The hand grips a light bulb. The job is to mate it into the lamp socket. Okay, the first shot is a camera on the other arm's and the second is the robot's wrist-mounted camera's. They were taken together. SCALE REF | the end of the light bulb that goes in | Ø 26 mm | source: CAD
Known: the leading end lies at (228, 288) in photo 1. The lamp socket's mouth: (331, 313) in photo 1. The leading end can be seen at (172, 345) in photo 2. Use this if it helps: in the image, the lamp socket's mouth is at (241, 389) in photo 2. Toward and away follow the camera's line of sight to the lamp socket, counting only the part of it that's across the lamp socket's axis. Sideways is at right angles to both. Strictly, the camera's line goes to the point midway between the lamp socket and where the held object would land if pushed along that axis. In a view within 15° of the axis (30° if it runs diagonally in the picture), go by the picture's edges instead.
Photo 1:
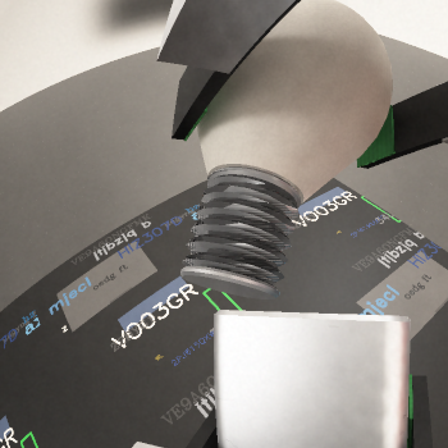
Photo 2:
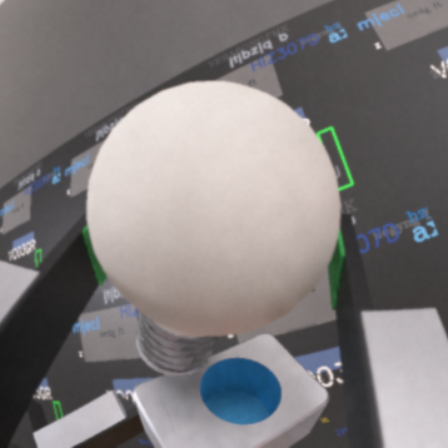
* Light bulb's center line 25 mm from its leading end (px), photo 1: (254, 192)
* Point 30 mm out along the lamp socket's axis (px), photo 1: (337, 200)
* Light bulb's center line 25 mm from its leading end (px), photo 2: (185, 301)
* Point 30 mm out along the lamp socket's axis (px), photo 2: (250, 338)
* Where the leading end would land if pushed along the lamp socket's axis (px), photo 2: (173, 353)
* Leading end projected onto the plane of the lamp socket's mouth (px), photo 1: (227, 310)
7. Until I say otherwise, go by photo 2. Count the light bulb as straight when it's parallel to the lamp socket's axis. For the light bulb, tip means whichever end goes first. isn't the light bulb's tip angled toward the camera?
no
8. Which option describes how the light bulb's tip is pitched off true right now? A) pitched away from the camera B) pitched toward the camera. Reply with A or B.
A
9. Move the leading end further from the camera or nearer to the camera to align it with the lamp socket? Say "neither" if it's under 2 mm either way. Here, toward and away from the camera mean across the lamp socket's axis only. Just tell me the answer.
Nearer
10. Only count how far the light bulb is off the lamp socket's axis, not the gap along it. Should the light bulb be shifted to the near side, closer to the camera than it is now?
Yes
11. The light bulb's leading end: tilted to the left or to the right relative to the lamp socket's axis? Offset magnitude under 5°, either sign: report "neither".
Left
